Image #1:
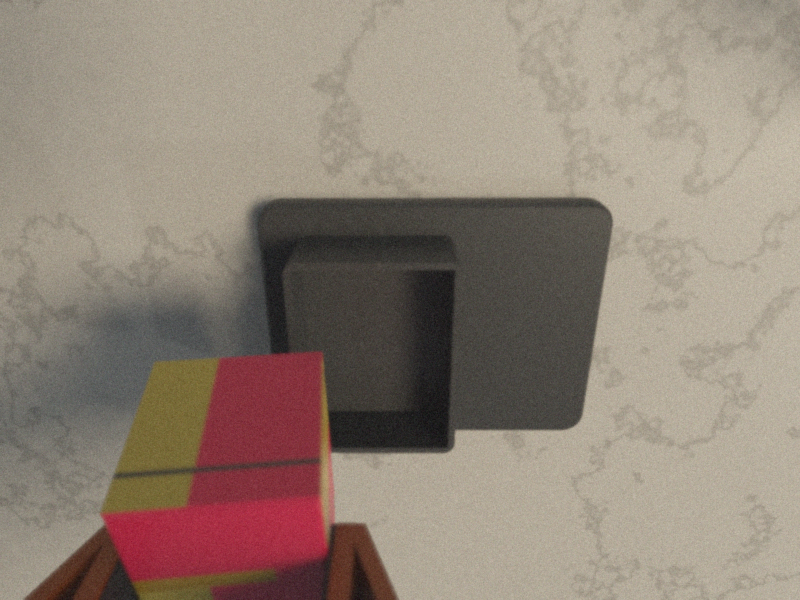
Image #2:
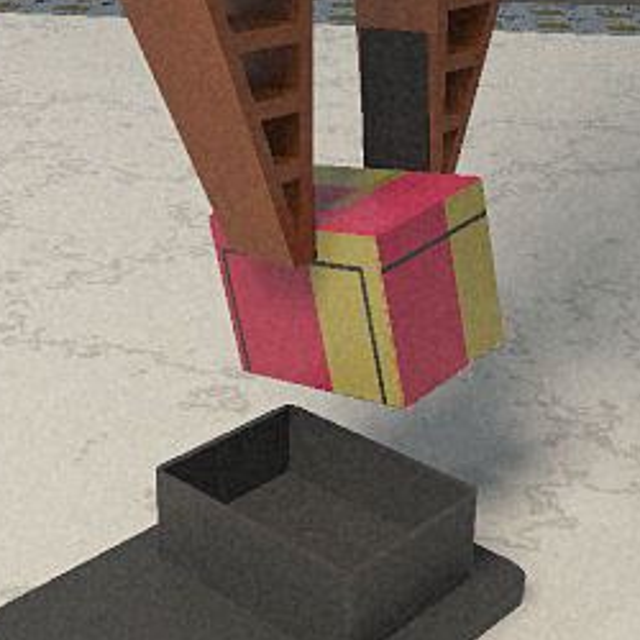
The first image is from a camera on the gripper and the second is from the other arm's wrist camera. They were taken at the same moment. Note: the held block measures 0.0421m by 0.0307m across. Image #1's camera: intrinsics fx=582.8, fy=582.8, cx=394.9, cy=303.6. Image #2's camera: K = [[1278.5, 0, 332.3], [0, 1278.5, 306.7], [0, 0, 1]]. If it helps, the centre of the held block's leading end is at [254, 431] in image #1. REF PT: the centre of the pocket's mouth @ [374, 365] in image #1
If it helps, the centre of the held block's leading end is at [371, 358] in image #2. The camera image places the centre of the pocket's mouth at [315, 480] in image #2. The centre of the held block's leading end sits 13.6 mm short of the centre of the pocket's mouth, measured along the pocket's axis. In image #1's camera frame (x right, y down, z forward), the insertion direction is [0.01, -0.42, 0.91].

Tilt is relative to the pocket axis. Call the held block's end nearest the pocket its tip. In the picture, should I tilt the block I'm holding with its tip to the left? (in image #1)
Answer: No
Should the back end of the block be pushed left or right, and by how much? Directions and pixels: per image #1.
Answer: Left, 8°
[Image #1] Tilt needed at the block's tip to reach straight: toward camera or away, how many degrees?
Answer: Away, 8°
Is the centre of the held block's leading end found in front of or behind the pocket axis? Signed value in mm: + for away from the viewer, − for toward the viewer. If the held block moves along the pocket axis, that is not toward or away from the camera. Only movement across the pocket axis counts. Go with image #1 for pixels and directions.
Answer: +14
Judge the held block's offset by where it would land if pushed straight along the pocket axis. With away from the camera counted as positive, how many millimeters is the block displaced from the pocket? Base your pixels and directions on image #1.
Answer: 14 mm
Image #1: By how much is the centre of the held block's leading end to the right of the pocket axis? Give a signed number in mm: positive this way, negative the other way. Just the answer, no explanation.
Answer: -22
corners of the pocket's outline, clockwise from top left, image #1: [289, 270], [455, 270], [448, 448], [304, 447]
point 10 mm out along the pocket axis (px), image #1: [372, 390]
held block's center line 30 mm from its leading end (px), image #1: [237, 567]
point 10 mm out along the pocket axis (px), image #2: [316, 432]
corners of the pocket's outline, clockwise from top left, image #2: [161, 469], [289, 407], [471, 491], [347, 571]
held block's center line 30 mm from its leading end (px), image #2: [345, 214]
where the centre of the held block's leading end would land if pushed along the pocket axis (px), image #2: [369, 419]
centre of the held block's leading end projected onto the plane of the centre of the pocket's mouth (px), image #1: [268, 395]
